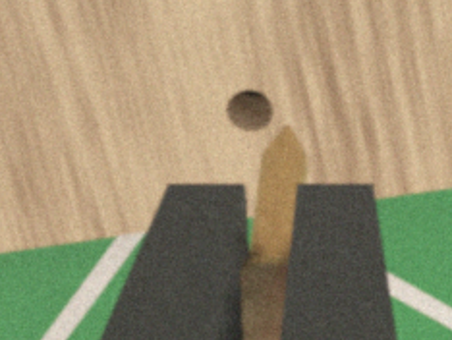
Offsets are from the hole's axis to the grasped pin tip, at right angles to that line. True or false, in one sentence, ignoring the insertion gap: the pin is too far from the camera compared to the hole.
False, it is not too far from the camera.

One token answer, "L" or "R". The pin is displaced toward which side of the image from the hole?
R
